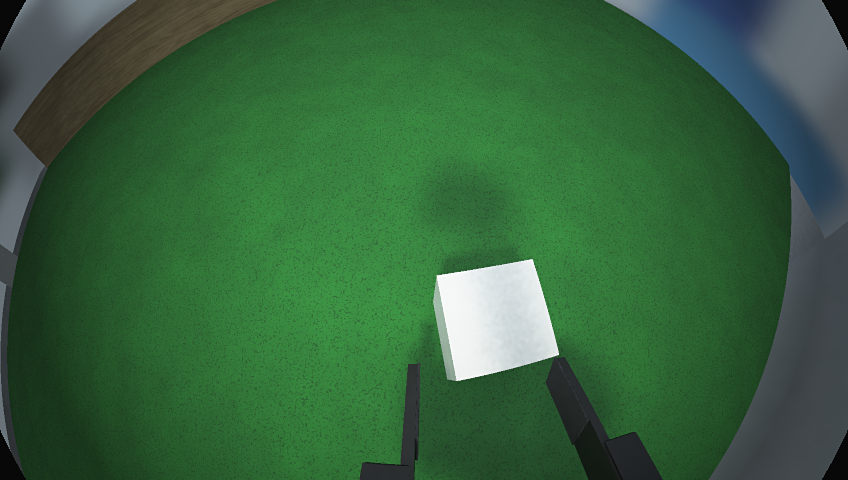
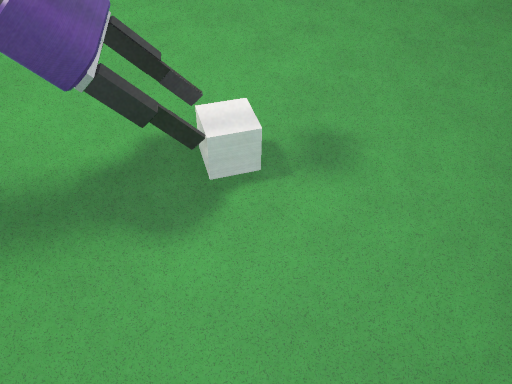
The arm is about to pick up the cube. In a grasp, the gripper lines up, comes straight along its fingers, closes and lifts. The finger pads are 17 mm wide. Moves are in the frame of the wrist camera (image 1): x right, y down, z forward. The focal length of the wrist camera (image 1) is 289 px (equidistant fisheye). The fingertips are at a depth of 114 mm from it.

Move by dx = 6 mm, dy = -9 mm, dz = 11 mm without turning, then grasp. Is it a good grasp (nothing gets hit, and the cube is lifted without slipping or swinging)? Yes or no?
Yes

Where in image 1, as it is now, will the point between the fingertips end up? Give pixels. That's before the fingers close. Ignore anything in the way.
(497, 347)

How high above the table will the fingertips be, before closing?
37 mm

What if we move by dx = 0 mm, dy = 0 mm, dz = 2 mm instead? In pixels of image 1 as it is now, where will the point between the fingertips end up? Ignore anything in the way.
(486, 373)
